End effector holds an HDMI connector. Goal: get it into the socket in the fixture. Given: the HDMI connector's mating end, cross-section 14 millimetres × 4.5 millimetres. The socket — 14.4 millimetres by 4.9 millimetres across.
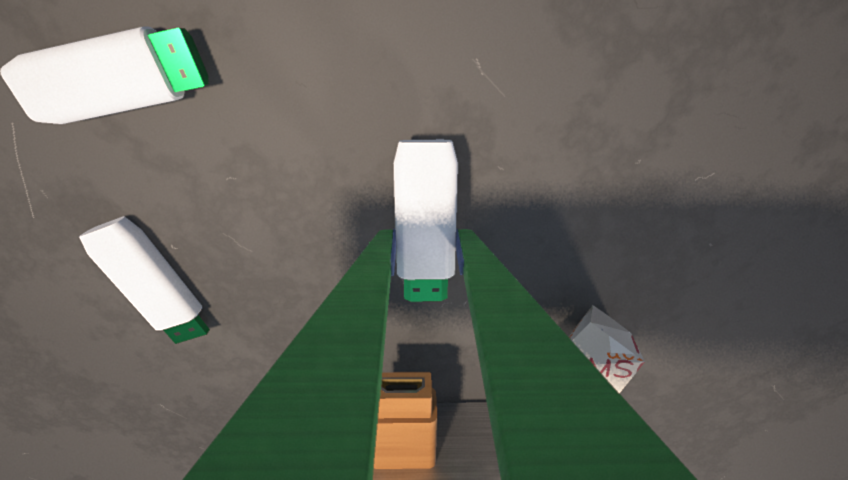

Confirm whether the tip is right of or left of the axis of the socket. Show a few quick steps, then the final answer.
Tip at (425, 298), socket at (401, 385)
Gap along the axis ≈ 32.5 mm
Pushed straight in, it lands at (425, 369)
Its miss has a component of 23.9 px right
Scale that way ≈ 2.8 px/mm
Offset = 23.9 / 2.8 = 8.5 mm
So: Right
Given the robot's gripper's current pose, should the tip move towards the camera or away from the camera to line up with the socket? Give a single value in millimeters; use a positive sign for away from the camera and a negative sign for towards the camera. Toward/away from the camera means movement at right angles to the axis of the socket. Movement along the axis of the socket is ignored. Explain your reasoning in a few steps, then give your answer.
Tip at (425, 298), socket at (401, 385)
Gap along the axis ≈ 32.5 mm
Pushed straight in, it lands at (425, 369)
Its miss has a component of 14.6 px away from the camera
Scale that way ≈ 2.2 px/mm
Offset = 14.6 / 2.2 = 6.6 mm
So: -6.6
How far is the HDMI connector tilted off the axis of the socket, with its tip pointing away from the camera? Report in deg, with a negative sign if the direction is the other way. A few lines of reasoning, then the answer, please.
If it were straight, the HDMI connector would be seen about 53° from end-on
It's seen about 61° from end-on
Its back end leans 61 - 53 = 8° away from the camera, so its tip points towards the camera
So: -8
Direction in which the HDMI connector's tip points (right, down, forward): [0.00, 0.93, 0.36]
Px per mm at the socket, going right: 2.9
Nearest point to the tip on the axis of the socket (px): (399, 312)
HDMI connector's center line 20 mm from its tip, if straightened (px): (426, 245)
